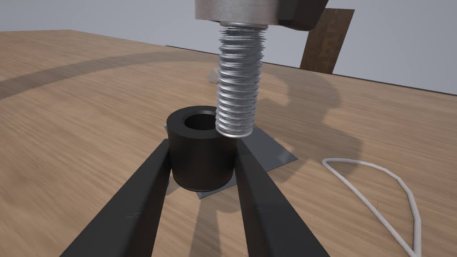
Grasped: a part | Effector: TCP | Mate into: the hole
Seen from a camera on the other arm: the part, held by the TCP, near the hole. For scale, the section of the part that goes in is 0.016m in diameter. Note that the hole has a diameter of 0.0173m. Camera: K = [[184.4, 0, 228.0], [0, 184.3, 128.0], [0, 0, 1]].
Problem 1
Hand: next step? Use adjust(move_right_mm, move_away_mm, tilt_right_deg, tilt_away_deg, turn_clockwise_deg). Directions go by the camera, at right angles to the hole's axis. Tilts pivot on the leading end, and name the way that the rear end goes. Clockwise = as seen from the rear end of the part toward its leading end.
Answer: adjust(-13.5, 9.1, 0, 0, 0)

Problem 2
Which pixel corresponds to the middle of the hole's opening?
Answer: [203, 119]

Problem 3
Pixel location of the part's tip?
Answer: [234, 128]

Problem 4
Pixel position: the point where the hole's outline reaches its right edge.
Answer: [222, 120]

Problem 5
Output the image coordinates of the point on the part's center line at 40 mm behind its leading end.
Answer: [244, 17]

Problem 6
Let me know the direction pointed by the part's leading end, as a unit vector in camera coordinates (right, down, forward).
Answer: [-0.07, 0.86, 0.50]

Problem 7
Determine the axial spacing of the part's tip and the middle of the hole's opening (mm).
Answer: 1.0 mm

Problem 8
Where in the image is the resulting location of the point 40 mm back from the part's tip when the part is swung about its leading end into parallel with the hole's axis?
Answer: [244, 17]

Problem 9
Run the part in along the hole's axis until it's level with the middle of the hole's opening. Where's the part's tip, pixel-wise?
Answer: [233, 130]

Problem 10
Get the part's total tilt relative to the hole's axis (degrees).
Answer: 0°
